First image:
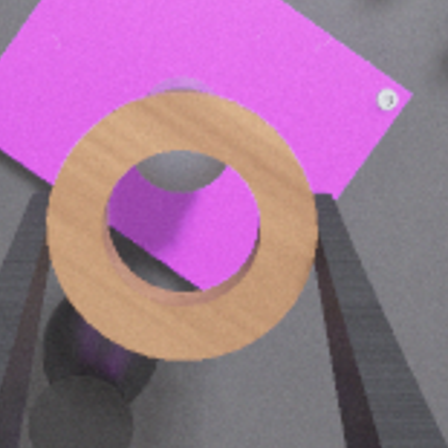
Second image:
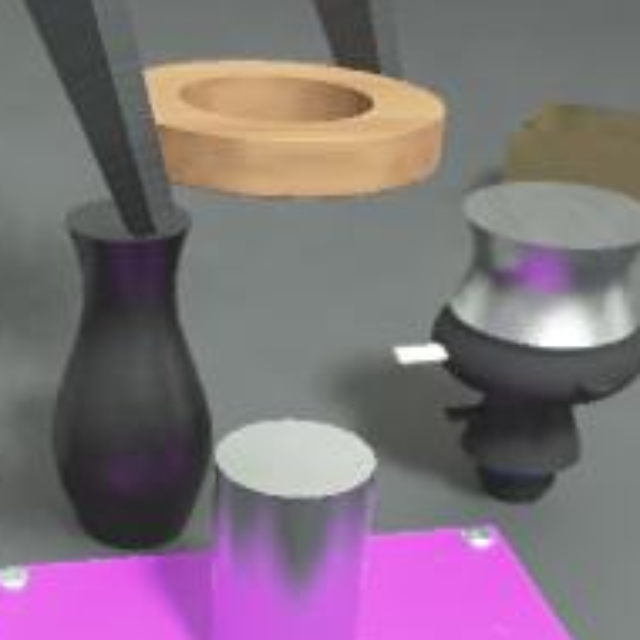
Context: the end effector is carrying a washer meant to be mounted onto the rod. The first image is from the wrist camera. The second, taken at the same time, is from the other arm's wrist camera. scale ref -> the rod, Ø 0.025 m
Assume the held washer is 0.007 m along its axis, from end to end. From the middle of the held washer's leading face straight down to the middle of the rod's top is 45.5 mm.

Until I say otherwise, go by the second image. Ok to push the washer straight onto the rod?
No. Tilt the washer's rear end 2.3° closer to the camera, pivoting on its leading end. Shift the washer 0.0057 m right and 0.0044 m closer to the camera. Then slide it straight on.
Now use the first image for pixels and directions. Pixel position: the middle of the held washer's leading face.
(182, 218)
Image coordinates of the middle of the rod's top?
(181, 140)
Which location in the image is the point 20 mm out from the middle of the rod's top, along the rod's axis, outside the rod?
(181, 154)
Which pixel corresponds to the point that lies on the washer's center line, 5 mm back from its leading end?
(181, 225)
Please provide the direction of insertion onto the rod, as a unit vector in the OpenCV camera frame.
[0.00, -0.05, 1.00]
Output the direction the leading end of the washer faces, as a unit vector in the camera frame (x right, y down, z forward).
[0.04, -0.07, 1.00]
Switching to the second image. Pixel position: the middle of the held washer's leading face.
(273, 149)
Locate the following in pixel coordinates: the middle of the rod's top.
(295, 456)
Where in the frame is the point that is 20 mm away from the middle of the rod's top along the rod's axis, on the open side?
(302, 336)
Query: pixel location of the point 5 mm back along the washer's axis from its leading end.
(275, 112)
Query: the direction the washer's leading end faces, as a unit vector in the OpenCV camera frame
[-0.04, 0.82, 0.58]
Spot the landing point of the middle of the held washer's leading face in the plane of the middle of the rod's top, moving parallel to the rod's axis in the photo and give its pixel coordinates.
(259, 441)
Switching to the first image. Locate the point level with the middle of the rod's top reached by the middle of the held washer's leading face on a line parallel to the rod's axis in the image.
(182, 170)
